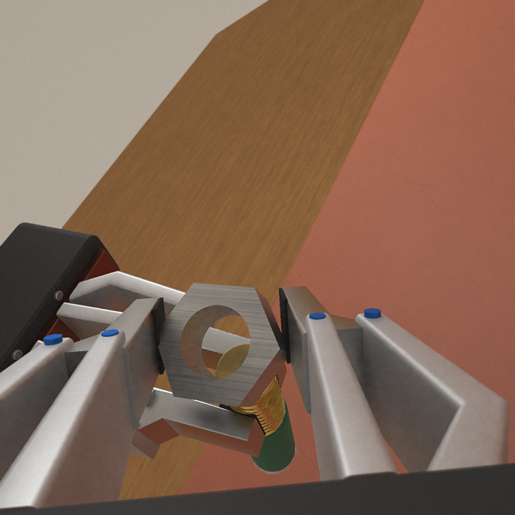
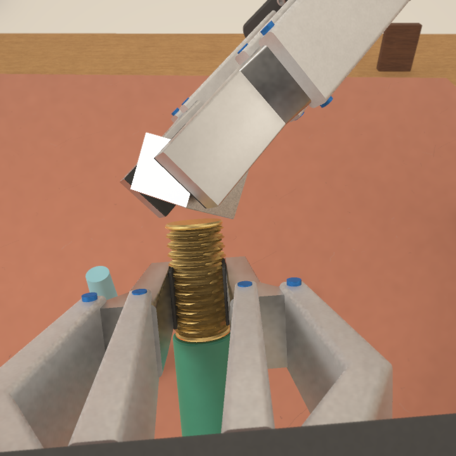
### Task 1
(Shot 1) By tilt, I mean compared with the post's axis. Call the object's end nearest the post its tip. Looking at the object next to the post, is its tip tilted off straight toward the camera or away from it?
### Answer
Its tip is tilted off away from the camera.
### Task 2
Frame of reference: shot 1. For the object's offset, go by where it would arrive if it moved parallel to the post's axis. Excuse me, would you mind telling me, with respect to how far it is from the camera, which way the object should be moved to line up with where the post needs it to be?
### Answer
Nearer the camera
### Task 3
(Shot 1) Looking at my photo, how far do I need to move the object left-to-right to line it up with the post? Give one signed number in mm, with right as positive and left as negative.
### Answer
+2 mm
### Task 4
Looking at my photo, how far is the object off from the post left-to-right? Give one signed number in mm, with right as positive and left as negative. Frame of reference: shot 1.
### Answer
-2 mm
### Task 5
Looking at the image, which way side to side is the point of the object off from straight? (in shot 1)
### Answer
Right
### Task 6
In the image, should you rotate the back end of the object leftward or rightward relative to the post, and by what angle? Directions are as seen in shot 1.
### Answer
Rightward, 13°
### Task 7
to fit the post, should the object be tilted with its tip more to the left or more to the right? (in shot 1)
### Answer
left
